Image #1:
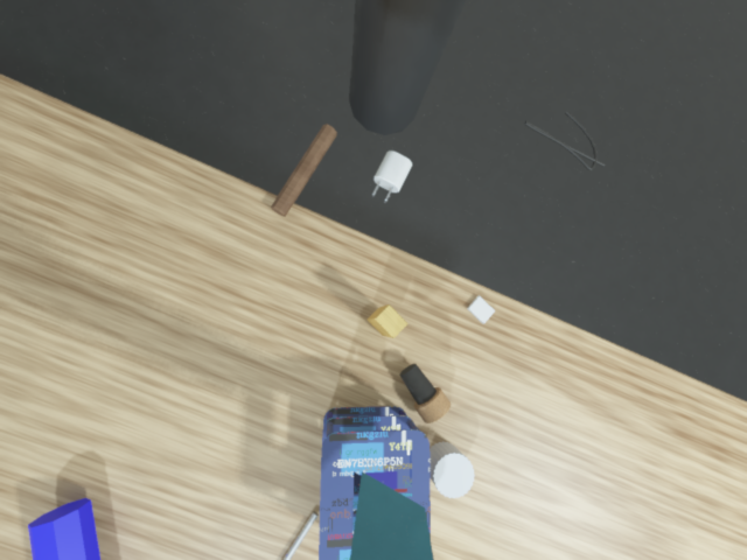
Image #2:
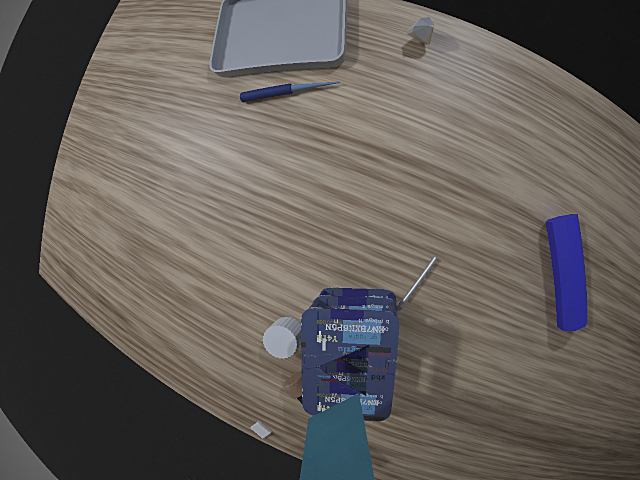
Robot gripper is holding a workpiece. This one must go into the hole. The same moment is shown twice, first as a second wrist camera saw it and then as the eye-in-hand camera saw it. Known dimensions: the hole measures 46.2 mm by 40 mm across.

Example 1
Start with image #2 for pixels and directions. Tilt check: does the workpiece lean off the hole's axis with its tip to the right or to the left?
left
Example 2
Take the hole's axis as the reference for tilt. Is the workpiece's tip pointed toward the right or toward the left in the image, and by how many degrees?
Toward the left, 8°
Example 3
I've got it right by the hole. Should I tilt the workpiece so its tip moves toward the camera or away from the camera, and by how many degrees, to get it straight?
Tip toward the camera, 7°
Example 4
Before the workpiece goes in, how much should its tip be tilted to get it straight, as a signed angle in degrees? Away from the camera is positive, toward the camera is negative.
-7°
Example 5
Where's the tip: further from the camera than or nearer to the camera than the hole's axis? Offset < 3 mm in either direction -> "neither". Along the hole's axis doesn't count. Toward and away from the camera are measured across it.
further
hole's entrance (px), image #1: [373, 508]
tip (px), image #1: [383, 507]
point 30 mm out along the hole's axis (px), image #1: [380, 535]
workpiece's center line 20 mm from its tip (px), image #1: [383, 533]
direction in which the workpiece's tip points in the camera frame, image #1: [0.04, 0.03, 1.00]
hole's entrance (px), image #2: [350, 371]
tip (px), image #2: [341, 417]
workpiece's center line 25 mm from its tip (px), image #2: [342, 437]
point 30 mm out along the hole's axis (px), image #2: [345, 390]
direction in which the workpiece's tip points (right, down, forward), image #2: [0.04, 0.03, 1.00]
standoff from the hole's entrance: 37.5 mm
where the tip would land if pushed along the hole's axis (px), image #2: [348, 390]
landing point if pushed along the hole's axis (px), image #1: [374, 477]
